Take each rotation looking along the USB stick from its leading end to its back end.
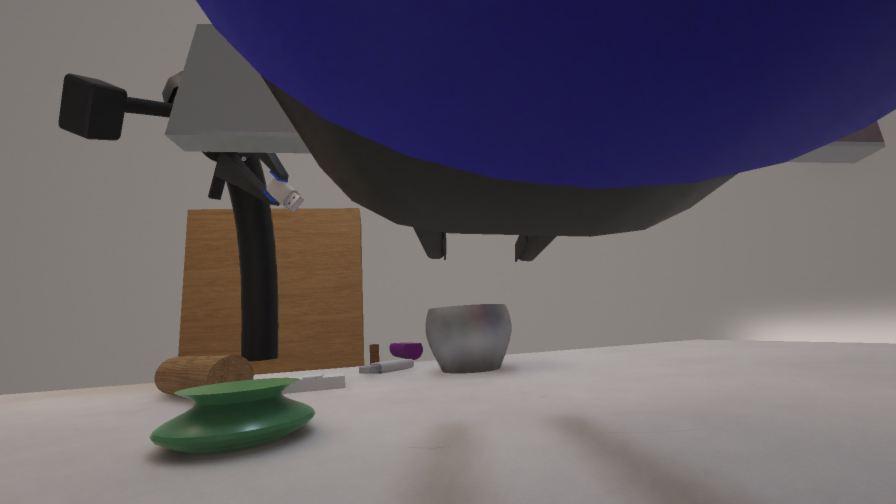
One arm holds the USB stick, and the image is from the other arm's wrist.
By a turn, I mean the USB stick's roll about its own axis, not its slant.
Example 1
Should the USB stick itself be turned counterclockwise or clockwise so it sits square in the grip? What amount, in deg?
25 degrees counterclockwise
